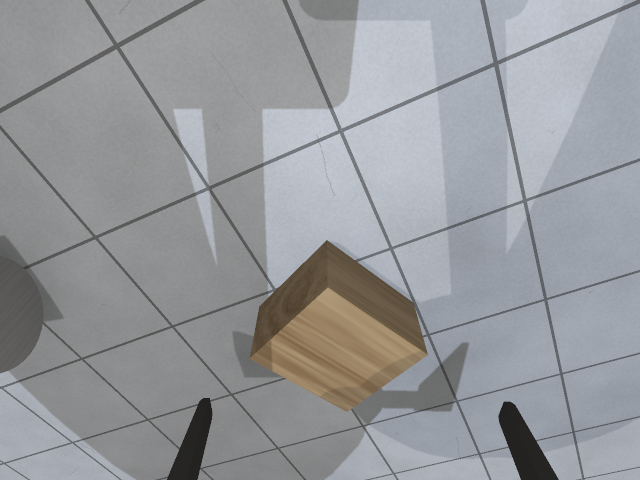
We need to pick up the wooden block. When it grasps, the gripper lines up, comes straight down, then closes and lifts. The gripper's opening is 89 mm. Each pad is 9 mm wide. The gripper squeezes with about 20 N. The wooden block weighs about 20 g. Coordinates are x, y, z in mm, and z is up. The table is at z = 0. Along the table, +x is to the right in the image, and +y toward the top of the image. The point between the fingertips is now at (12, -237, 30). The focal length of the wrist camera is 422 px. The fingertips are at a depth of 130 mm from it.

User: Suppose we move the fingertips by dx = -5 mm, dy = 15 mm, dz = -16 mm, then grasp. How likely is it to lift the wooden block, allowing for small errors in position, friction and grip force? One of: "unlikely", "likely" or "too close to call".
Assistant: likely

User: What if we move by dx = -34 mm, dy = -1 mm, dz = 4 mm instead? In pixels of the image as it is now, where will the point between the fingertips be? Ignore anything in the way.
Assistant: (244, 420)
